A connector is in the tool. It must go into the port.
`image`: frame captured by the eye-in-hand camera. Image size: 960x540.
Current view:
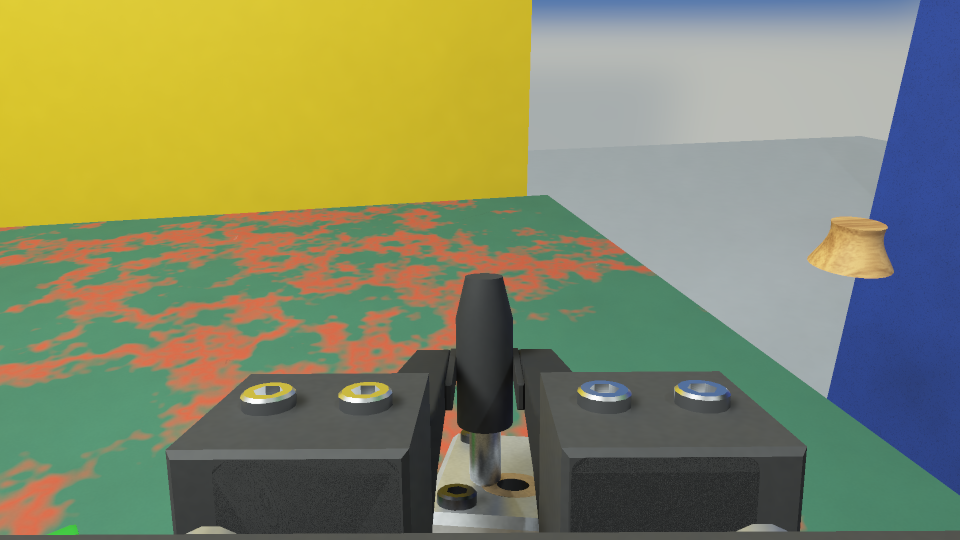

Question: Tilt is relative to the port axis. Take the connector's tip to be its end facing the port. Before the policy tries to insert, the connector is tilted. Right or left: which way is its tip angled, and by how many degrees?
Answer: Right, 2 degrees
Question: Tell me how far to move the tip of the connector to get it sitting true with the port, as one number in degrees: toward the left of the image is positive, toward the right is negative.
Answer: 2°
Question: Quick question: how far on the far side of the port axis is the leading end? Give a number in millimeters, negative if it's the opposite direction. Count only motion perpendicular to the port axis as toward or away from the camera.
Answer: 0
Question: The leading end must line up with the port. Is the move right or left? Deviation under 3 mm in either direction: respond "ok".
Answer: Right
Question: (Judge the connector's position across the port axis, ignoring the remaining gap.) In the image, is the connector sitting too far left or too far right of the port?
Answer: Left
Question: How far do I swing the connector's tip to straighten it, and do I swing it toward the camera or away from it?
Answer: 8°, toward the camera
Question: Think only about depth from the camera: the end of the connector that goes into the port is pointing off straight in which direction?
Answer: Away from the camera
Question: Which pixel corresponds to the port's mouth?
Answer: [513, 484]
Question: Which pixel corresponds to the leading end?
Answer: [485, 481]
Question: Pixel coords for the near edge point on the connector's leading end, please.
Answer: [485, 486]
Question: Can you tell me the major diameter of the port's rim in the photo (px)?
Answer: 32 px
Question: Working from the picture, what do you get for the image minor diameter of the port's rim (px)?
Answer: 12 px
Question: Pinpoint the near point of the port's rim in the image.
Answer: [513, 491]
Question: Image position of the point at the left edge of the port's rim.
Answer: [496, 484]
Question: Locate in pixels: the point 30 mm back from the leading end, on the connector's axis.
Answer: [484, 315]
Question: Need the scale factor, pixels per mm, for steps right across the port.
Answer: 5.7
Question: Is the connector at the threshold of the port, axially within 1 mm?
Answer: Yes
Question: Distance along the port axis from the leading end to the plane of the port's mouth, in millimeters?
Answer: 0 mm
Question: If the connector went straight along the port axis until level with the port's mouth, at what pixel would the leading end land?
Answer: [485, 483]
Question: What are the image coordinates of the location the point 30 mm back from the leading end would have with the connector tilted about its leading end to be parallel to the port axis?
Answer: [490, 311]
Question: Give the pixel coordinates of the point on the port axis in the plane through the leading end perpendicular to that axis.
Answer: [513, 482]
